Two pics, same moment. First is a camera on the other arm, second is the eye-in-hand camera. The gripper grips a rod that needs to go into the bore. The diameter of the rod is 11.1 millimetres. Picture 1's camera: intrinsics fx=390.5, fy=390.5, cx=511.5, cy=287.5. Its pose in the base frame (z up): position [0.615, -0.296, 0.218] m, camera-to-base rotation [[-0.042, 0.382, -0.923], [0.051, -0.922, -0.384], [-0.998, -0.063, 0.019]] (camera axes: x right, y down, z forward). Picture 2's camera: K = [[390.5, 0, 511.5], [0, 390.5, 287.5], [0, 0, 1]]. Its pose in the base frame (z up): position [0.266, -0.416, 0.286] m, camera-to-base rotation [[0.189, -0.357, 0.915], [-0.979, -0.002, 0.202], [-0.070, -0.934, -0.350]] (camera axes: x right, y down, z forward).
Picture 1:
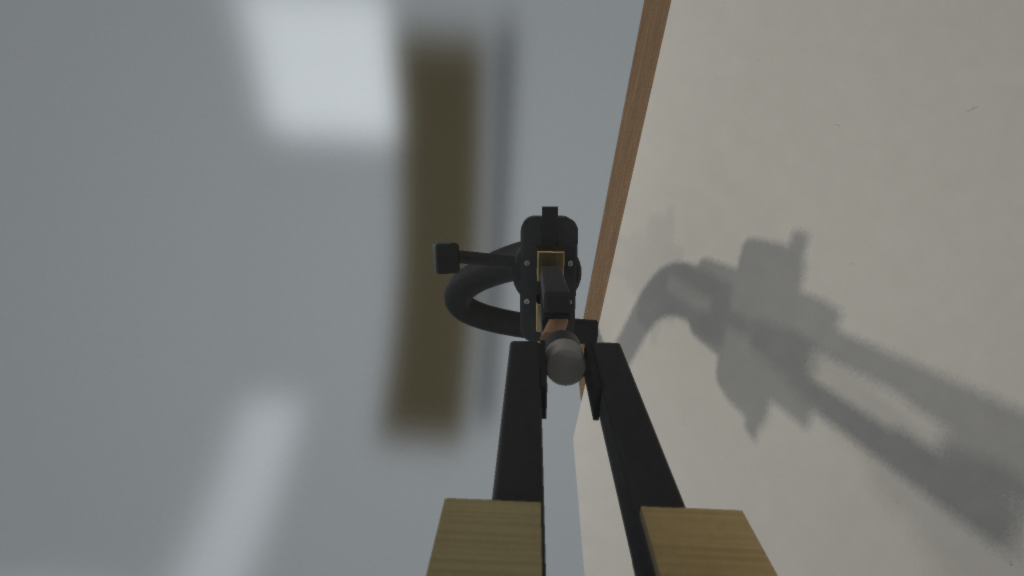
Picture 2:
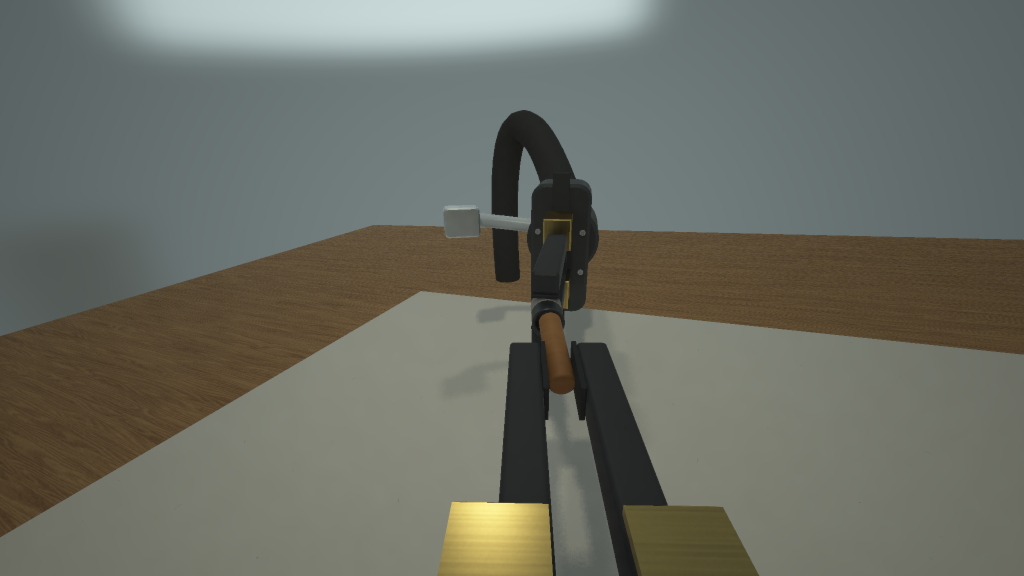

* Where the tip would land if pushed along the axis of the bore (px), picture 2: [548, 315]
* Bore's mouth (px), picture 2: [548, 323]

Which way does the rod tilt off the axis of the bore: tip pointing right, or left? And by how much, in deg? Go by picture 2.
1 deg left
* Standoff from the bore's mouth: 7.0 mm
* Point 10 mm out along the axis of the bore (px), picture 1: [560, 339]
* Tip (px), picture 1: [550, 341]

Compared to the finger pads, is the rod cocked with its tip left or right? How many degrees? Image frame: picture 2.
4 deg left
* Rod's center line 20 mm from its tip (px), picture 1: [554, 330]
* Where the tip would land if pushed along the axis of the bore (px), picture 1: [551, 346]
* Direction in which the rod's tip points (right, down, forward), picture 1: [-0.21, 0.17, -0.96]
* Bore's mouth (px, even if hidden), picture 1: [562, 346]
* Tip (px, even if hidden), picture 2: [549, 321]
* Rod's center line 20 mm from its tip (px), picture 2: [554, 346]

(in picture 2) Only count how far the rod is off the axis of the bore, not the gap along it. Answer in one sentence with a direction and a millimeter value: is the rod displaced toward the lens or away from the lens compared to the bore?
It is displaced 5.1 mm toward the lens.

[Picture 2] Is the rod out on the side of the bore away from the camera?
No
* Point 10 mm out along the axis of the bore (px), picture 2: [549, 332]

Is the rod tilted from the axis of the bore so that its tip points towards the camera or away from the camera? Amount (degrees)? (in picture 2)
9 deg towards

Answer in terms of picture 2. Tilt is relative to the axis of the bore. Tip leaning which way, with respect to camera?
Toward the camera.
